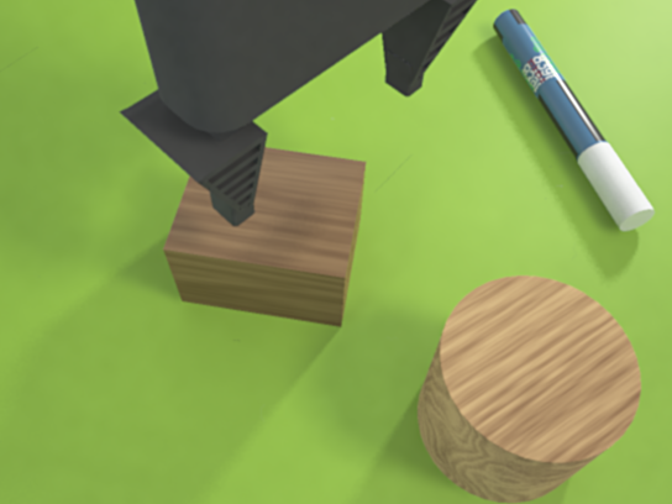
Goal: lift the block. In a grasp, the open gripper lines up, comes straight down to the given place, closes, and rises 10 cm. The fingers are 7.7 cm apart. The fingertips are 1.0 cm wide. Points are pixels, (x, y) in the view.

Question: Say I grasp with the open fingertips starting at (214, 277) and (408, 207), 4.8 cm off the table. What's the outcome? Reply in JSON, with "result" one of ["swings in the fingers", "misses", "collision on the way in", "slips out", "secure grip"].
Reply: {"result": "misses"}
